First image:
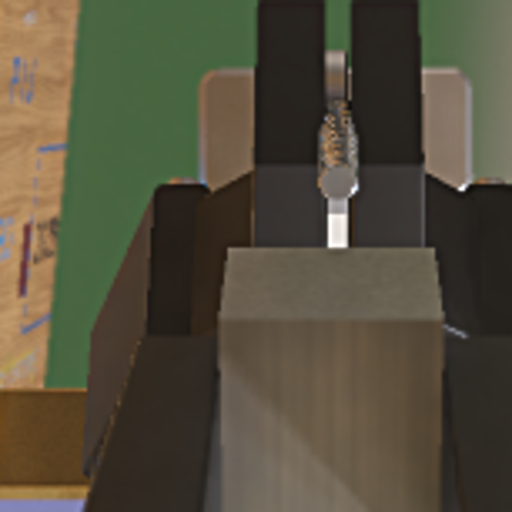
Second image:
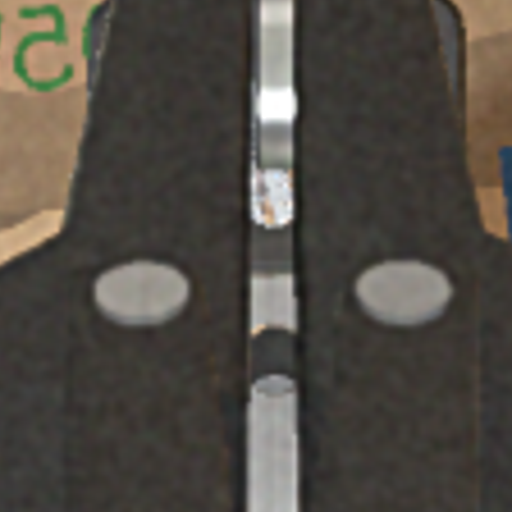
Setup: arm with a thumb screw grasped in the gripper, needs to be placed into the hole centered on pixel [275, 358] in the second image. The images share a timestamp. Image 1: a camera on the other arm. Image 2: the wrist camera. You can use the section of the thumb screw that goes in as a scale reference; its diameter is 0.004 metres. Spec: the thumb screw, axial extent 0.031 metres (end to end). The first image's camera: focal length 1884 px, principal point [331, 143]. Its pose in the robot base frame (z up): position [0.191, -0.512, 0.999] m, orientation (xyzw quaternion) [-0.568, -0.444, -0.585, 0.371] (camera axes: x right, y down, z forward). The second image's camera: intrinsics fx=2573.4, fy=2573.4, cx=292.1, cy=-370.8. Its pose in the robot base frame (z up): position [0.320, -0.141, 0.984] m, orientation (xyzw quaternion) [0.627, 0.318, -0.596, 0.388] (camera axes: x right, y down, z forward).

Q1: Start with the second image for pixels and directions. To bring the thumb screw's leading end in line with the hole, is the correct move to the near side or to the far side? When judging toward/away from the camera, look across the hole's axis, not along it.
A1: near side

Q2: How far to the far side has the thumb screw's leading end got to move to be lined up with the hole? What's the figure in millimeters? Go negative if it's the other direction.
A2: -8

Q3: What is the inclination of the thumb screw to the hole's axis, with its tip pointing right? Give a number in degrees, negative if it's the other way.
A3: 0
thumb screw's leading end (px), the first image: [338, 183]
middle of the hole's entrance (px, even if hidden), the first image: [337, 311]
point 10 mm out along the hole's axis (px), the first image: [337, 270]
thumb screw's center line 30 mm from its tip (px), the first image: [337, 92]
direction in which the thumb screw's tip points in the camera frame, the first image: [0.00, 0.34, -0.94]
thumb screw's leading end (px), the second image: [273, 202]
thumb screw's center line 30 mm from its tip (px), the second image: [273, 60]
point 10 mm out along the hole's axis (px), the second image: [275, 324]
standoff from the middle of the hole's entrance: 14 mm
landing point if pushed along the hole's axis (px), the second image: [273, 255]
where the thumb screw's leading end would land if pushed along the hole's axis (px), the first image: [338, 233]

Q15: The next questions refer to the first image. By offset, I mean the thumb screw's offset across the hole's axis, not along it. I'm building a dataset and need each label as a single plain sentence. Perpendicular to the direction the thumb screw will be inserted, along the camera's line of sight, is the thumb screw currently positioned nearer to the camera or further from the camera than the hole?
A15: It is positioned nearer to the camera.
